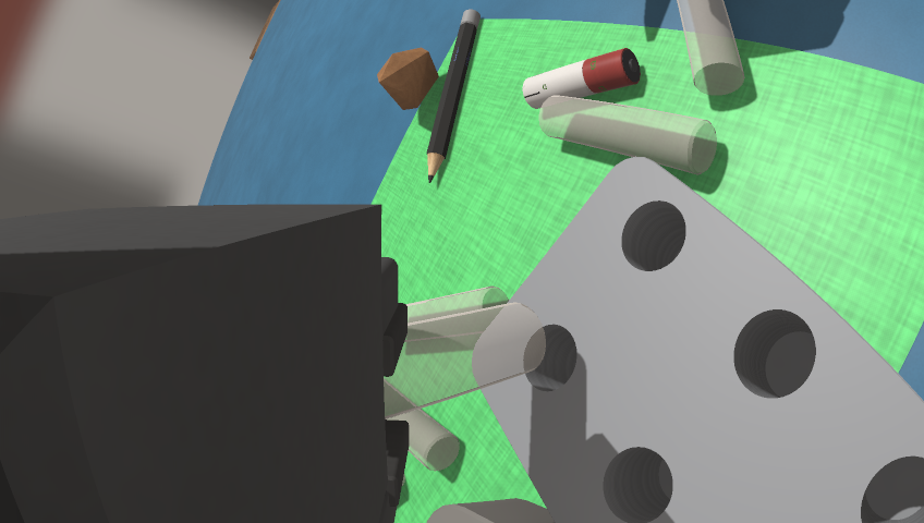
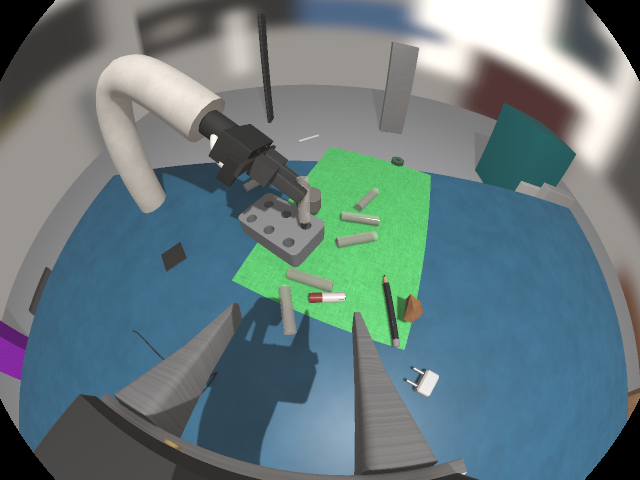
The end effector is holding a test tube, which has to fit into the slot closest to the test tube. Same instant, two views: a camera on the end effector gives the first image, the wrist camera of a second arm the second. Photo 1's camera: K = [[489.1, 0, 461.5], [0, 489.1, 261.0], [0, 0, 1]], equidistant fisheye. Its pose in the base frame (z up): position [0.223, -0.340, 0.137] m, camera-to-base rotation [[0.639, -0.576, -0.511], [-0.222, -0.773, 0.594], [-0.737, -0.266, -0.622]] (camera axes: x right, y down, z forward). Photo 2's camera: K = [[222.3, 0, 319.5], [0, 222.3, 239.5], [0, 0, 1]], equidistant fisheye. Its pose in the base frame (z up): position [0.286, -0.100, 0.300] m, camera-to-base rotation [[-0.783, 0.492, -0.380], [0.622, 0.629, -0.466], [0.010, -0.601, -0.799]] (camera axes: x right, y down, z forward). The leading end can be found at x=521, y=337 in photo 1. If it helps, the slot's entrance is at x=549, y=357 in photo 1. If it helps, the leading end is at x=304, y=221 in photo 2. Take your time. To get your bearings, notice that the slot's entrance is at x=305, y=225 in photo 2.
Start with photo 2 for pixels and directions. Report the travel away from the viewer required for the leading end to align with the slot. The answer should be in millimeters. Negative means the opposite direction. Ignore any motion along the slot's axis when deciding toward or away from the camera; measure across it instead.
3.4

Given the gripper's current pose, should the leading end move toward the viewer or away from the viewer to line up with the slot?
away

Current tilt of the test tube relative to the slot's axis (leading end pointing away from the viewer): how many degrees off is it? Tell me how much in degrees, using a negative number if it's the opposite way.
-20

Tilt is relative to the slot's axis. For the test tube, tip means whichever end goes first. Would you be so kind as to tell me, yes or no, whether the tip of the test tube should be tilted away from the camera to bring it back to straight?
Yes

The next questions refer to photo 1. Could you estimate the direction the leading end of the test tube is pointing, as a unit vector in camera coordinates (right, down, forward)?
[0.76, -0.08, 0.65]

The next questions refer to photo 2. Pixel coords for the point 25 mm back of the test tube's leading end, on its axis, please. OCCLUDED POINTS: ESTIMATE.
x=303, y=206

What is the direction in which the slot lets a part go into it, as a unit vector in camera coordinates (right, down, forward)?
[-0.01, 0.60, 0.80]

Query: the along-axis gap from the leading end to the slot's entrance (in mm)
13.7 mm

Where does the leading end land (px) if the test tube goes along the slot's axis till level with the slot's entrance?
x=304, y=227

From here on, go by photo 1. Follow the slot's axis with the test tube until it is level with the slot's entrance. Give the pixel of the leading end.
x=555, y=345

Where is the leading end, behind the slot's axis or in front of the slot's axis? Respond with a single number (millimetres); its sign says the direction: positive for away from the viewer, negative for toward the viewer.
-1.1

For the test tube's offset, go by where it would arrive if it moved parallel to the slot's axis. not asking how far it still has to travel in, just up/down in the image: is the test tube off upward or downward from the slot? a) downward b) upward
b

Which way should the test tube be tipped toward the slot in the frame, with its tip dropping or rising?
dropping

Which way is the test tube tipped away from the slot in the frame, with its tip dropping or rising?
rising
